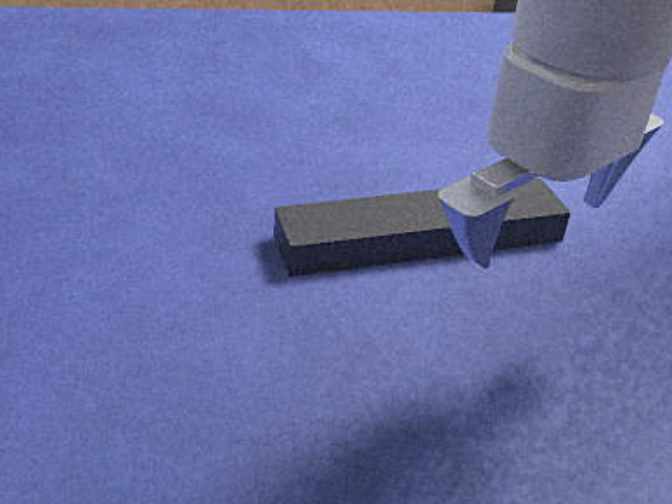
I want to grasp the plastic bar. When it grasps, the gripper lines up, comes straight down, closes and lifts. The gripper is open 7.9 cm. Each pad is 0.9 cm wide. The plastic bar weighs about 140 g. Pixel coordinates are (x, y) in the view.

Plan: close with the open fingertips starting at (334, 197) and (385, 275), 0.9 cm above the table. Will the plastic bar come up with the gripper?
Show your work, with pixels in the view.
Way in: clear.
The fingers overlap it by 1.3 cm from their tips.
Width at the pads: 3.8 cm
Once gripped, the pads press on it about 5° from head-on.
Weight: about 140 g
Center of mass: (421, 224), 4.0 cm horizontally from the middle of where it's gripped
The pads can hold that.
Answer: Yes
